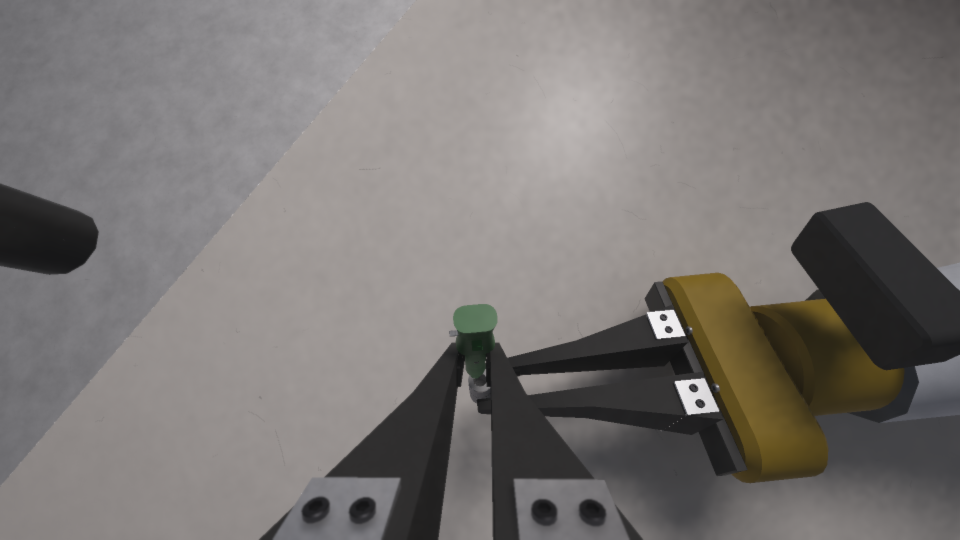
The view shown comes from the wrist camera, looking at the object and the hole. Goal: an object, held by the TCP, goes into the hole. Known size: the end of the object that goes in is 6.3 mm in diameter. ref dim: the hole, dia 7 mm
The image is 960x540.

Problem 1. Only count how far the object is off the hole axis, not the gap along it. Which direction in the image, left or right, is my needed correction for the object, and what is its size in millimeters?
Right, 2.5 mm

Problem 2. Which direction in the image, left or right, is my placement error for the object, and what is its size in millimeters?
Left, 2.5 mm

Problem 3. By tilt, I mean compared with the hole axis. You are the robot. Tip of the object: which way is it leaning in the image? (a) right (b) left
b

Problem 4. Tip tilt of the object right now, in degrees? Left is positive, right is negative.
+2°

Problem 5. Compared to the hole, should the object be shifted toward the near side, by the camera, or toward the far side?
Toward the near side, 1.0 mm.

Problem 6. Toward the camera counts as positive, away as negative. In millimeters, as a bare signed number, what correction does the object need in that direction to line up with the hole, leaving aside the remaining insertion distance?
1.0

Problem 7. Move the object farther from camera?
No
